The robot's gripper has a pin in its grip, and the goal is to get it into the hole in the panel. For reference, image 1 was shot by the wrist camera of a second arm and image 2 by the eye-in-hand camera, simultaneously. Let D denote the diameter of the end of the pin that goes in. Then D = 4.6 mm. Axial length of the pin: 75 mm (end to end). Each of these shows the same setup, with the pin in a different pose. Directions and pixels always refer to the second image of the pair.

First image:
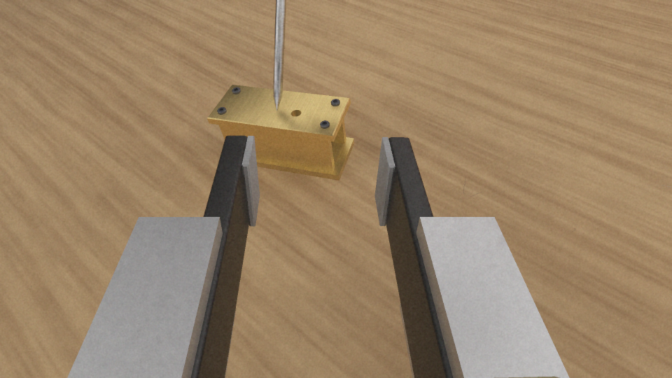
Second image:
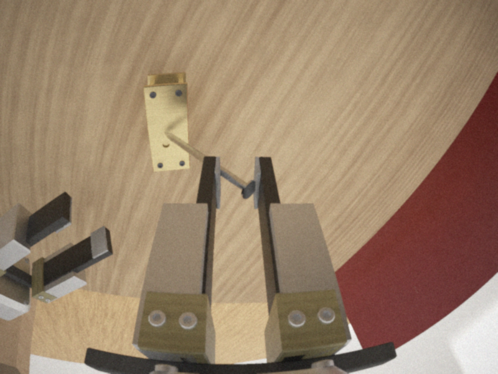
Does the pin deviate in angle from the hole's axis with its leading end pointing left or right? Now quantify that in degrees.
left, 32°

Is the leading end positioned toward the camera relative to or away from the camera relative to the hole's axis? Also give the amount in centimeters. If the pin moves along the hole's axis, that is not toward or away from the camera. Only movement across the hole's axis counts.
toward, 0.96 cm

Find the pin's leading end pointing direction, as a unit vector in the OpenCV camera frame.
[-0.73, -0.49, 0.47]

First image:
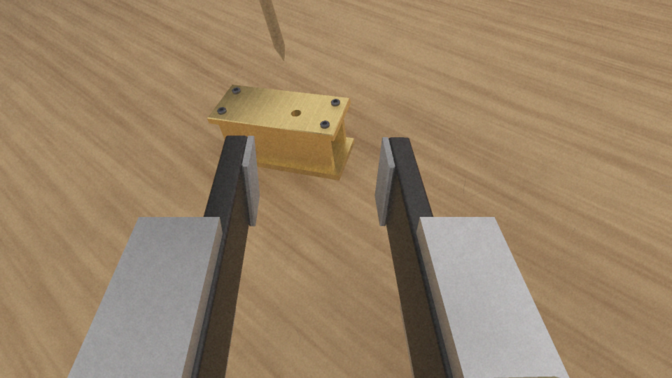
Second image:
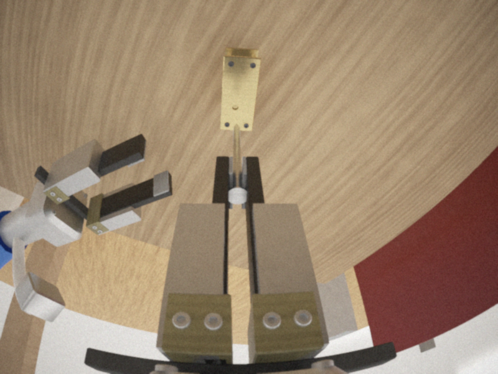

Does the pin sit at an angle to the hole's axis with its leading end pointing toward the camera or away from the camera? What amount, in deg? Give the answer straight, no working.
away, 5°

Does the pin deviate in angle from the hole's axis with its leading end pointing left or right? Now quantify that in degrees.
0°

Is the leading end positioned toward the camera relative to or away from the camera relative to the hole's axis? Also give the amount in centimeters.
toward, 0.08 cm

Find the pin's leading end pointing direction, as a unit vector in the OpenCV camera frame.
[-0.05, -0.64, 0.77]

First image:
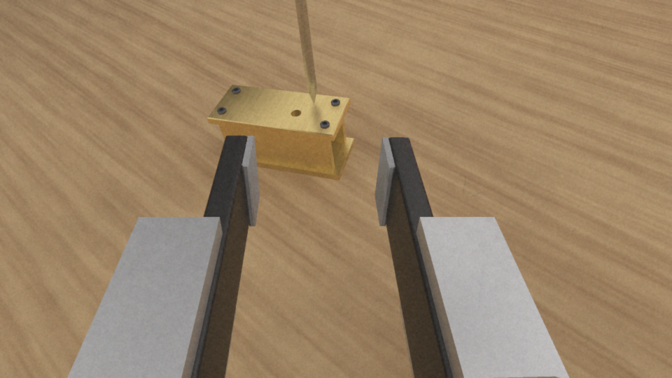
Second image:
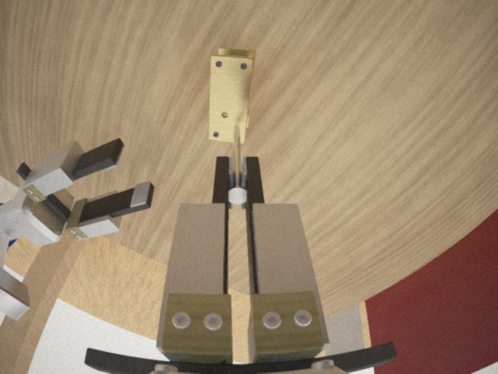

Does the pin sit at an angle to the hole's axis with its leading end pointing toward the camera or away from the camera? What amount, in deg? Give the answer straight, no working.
away, 3°

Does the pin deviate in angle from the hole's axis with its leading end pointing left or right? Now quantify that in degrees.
left, 7°

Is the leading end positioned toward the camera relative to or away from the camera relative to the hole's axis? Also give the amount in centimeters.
away, 0.36 cm

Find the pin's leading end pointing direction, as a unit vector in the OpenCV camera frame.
[-0.05, -0.64, 0.77]

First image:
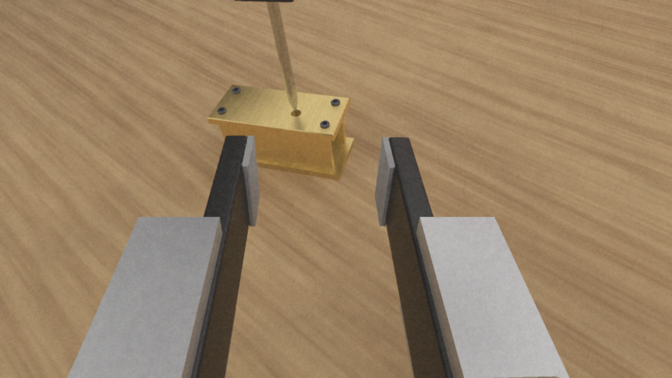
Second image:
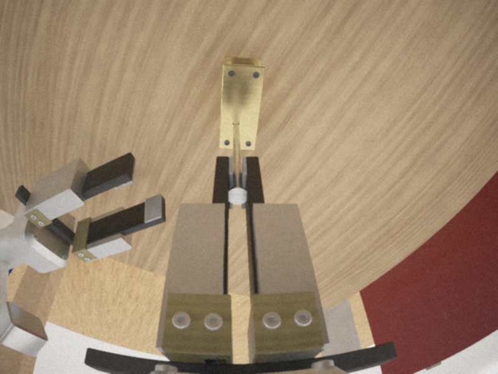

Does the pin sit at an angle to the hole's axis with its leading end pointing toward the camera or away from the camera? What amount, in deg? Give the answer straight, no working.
0°

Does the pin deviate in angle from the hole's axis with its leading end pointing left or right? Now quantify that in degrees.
0°

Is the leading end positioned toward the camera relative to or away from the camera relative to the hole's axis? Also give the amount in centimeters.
toward, 0.01 cm

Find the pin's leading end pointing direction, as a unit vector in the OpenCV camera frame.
[-0.05, -0.64, 0.76]

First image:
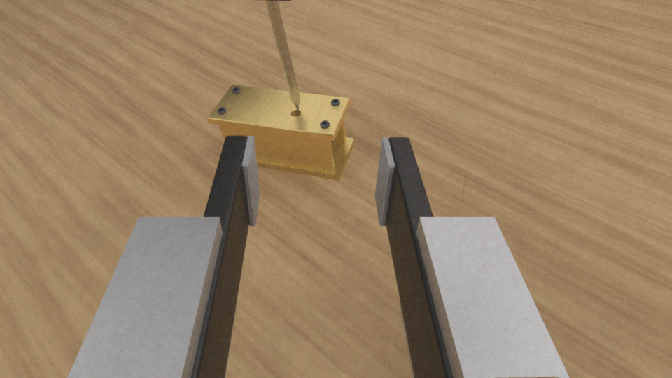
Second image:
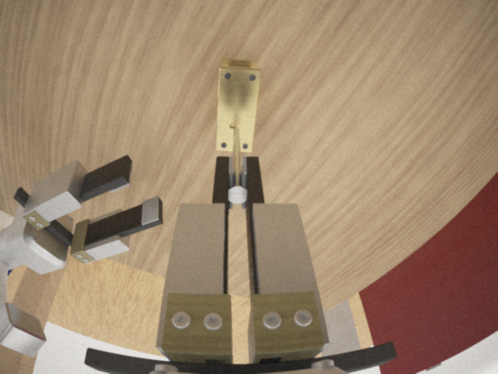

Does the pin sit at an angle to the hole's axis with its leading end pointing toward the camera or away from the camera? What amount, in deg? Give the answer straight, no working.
away, 2°

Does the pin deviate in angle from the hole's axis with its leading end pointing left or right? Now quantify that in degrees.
0°

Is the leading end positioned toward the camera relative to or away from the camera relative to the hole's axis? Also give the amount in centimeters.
away, 0.03 cm

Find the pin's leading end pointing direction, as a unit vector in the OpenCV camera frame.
[-0.05, -0.62, 0.79]
